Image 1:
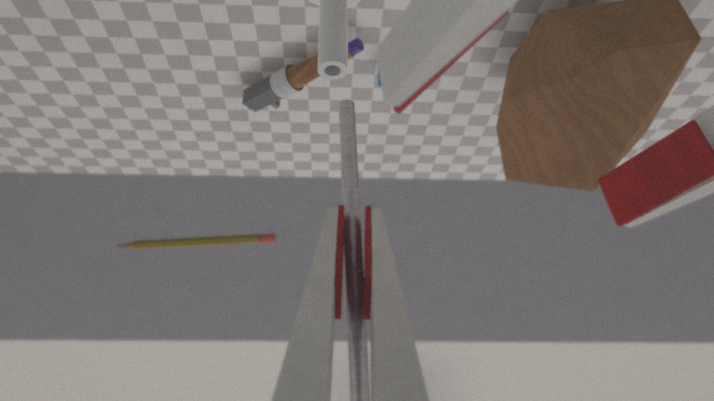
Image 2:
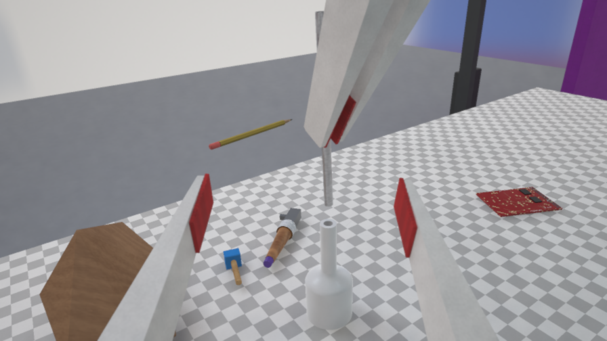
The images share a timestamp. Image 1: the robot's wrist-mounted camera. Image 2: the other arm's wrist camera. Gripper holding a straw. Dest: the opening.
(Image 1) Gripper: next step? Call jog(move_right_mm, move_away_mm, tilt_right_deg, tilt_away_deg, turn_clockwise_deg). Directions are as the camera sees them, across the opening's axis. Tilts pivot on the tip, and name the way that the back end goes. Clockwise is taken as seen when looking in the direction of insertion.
jog(-4.2, 5.8, -2, 0, 0)

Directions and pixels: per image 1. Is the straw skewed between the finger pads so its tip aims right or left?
left
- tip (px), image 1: [346, 104]
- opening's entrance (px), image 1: [332, 70]
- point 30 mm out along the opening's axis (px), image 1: [331, 156]
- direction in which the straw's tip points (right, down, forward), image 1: [-0.04, -0.90, 0.44]
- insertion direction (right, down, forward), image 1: [-0.01, -0.90, 0.44]
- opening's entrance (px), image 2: [328, 223]
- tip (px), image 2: [328, 204]
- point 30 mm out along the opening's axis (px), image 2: [327, 173]
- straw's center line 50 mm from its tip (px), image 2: [324, 109]
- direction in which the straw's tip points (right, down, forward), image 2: [0.06, 0.89, 0.46]
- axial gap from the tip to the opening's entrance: 16.3 mm
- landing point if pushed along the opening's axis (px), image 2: [328, 231]
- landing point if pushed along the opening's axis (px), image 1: [346, 58]

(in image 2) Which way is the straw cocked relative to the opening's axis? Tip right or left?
right

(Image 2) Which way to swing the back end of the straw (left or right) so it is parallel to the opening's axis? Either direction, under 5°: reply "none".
none
